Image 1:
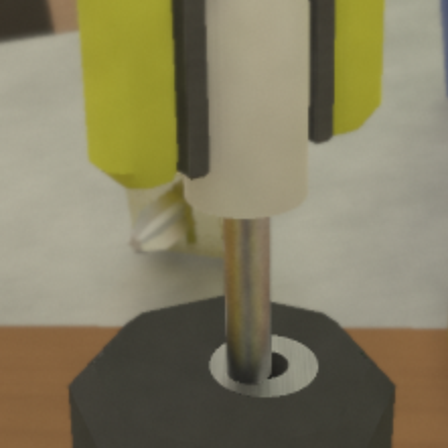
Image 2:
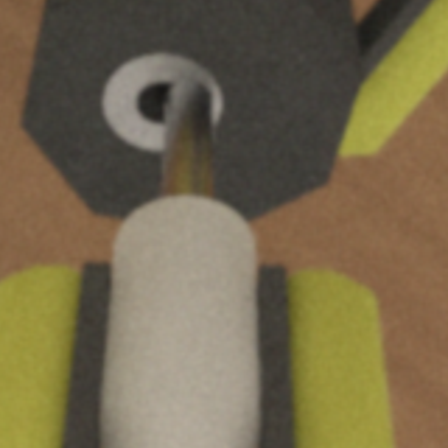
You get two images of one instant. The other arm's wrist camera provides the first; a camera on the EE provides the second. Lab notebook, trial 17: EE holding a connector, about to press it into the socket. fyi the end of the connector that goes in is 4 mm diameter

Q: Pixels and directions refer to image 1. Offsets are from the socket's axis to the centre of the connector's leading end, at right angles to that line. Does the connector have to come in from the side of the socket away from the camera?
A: No
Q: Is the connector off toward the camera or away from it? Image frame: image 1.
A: toward
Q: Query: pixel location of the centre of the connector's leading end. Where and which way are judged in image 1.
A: (248, 376)
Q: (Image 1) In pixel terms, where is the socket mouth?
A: (263, 364)
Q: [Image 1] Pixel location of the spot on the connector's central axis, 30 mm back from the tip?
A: (244, 53)
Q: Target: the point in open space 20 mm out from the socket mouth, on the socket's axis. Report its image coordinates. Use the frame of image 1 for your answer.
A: (266, 163)
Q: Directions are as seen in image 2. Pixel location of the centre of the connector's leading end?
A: (190, 95)
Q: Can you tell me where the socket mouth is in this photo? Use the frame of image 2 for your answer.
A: (162, 103)
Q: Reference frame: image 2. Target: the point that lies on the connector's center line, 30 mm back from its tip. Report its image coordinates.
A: (181, 381)
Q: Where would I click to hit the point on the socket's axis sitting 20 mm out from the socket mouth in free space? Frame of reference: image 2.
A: (151, 272)
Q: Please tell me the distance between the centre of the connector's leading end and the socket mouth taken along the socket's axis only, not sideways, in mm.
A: 0 mm
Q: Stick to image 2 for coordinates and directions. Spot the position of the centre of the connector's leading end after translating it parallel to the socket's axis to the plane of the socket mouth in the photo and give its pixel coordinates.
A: (190, 94)
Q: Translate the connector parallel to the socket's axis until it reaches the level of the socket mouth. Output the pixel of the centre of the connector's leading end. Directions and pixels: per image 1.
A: (248, 378)
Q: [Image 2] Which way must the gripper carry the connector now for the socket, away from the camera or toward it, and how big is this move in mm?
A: Away from the camera, 1 mm.
